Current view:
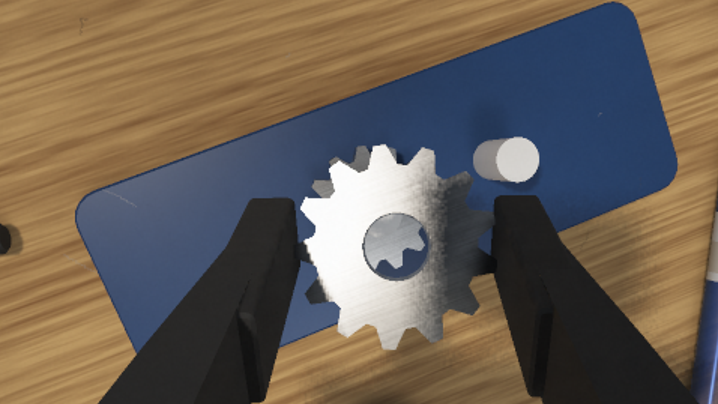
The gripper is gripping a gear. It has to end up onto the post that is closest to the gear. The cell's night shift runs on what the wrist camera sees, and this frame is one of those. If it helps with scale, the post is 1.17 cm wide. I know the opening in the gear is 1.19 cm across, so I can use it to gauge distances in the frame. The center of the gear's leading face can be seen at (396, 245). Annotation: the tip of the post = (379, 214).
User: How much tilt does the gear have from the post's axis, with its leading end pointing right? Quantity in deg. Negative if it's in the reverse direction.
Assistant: +8
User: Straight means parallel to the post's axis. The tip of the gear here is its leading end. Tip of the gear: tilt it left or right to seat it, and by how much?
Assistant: Left by 8°
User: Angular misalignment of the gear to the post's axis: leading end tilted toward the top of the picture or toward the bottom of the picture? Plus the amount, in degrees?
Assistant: 7 degrees down
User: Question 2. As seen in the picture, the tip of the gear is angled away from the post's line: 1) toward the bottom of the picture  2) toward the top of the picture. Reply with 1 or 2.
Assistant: 1
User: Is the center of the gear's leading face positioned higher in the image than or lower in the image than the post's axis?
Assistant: Lower
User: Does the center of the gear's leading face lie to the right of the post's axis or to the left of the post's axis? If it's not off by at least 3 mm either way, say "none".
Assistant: none
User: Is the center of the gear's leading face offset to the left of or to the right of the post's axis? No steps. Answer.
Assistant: Left
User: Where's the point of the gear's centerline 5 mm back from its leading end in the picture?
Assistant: (396, 246)
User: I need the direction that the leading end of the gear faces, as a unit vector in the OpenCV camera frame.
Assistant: [-0.03, 0.00, 1.00]
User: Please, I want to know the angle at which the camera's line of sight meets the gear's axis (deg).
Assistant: 1
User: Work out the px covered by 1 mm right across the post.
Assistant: 3.9
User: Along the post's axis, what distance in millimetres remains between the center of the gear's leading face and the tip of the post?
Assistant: Unclear when looking along the axis: about 32 to 49 mm. A look from the side would help.
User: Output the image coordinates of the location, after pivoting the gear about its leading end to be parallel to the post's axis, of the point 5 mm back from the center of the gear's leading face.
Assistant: (400, 249)
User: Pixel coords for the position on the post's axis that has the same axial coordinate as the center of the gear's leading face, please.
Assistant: (406, 233)
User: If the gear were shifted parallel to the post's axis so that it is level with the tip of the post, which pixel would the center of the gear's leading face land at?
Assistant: (371, 223)
